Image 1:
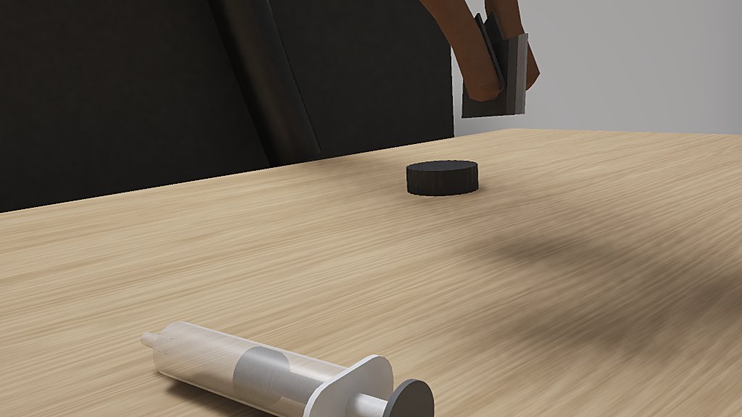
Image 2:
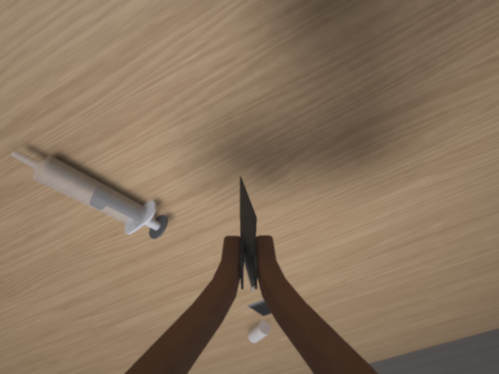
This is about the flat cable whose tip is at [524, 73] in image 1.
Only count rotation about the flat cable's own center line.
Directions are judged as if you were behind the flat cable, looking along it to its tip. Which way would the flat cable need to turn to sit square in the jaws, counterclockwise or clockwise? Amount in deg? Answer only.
Clockwise, 14 degrees
